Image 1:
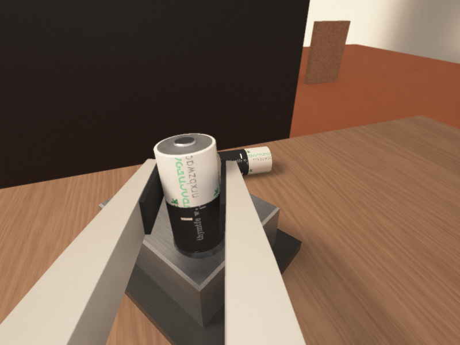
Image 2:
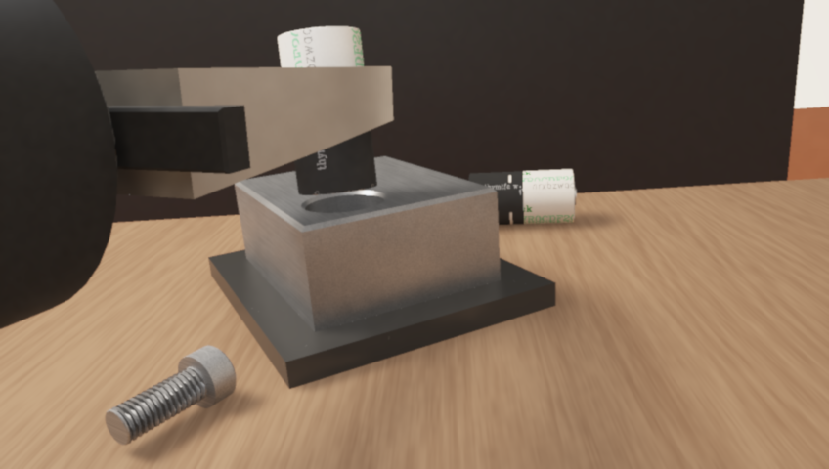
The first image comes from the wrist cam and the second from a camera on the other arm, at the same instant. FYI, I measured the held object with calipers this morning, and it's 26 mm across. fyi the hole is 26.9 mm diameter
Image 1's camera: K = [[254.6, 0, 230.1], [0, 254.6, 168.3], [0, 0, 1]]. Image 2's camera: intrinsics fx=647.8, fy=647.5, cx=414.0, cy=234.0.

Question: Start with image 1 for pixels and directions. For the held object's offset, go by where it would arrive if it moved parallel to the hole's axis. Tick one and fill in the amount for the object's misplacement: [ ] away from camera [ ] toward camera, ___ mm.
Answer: Toward camera, 3 mm
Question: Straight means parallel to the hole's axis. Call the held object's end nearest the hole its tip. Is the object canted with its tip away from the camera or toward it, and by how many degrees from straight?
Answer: Tip toward the camera, 7°
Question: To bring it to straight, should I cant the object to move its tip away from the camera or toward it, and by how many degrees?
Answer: Tip away from the camera, 7°
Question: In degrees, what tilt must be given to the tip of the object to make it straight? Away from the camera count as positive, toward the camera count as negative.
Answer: +7°
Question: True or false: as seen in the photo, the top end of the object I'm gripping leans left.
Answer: True
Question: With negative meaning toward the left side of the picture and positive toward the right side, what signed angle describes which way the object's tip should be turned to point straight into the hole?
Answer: -3°
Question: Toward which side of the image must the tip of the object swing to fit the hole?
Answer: Left
